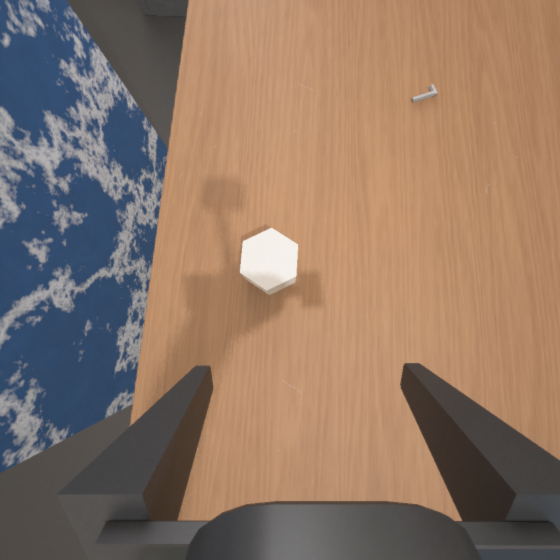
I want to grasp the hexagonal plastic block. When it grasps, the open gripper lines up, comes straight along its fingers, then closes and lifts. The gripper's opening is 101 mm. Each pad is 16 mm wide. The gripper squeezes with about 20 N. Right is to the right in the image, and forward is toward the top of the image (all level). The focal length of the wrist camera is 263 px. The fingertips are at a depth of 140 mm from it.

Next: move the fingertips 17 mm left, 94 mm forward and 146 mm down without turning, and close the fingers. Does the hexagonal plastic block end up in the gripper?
Yes
